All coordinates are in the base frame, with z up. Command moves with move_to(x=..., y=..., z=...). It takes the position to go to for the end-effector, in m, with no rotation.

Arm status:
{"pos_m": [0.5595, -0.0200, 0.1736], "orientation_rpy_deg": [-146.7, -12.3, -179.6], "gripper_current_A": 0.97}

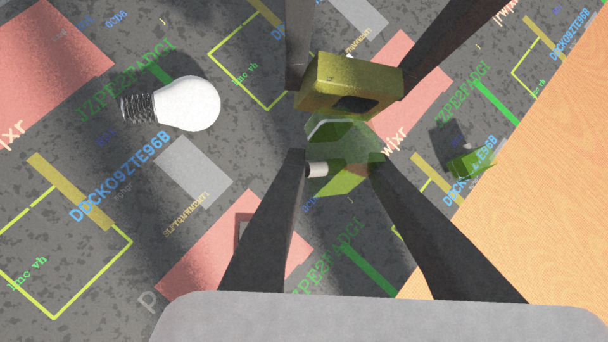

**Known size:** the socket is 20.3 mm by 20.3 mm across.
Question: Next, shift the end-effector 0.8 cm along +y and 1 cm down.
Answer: move_to(x=0.5595, y=-0.0120, z=0.1636)
